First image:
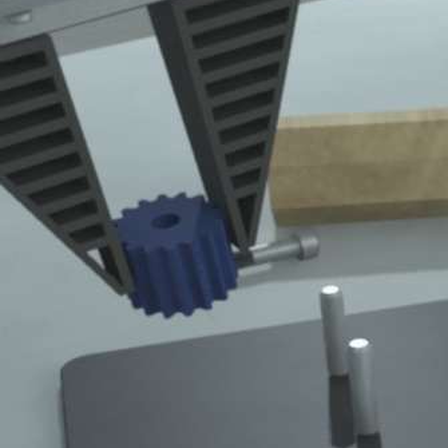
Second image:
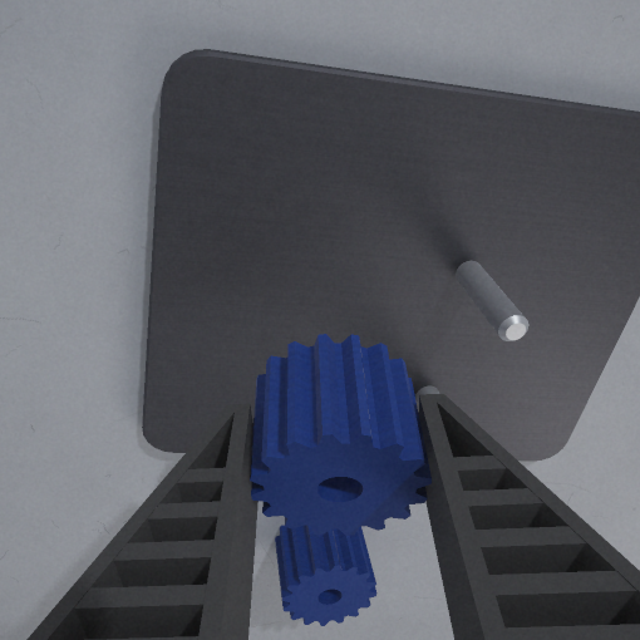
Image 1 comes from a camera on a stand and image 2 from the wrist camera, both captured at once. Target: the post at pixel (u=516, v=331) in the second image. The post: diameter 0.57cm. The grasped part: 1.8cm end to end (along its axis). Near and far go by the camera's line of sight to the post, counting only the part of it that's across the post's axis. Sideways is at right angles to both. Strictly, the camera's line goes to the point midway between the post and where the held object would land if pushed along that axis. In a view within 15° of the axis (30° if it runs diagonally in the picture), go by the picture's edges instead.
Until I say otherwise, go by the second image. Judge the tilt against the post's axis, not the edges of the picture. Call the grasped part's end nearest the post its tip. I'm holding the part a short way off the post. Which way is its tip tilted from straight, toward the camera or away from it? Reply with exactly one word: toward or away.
toward

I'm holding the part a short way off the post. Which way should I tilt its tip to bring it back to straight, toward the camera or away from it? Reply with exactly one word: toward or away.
away

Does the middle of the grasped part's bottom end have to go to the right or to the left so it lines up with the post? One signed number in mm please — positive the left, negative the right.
-31.6

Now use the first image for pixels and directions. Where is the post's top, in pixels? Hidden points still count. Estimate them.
(330, 289)

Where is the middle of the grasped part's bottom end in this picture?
(183, 286)

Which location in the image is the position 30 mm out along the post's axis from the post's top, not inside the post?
(317, 172)

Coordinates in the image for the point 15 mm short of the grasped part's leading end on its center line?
(168, 231)

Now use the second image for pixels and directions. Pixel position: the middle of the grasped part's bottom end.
(333, 389)

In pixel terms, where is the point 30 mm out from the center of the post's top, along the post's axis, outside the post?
(617, 458)

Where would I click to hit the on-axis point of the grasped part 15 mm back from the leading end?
(338, 472)

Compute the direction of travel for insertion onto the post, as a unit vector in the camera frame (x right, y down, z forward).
[-0.12, -0.47, 0.87]

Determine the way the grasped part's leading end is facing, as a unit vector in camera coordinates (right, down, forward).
[0.01, -0.61, 0.79]

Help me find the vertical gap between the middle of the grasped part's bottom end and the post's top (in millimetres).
9.1 mm

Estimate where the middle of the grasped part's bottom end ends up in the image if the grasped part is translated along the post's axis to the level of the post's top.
(323, 354)

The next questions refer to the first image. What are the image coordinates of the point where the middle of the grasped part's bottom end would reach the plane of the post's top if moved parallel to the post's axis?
(189, 322)

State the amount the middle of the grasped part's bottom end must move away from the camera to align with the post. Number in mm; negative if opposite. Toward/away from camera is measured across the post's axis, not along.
+10.7

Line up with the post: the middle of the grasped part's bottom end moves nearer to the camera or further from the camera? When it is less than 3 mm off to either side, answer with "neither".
further
